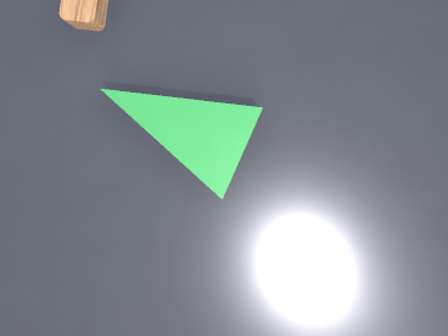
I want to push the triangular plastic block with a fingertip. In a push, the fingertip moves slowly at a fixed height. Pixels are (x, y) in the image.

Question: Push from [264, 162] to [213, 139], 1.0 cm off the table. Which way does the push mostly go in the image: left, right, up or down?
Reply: left

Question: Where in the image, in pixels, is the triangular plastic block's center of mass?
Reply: [195, 131]

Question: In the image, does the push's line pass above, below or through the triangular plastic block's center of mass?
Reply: Through it

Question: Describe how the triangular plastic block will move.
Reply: It slides along with almost no turn.
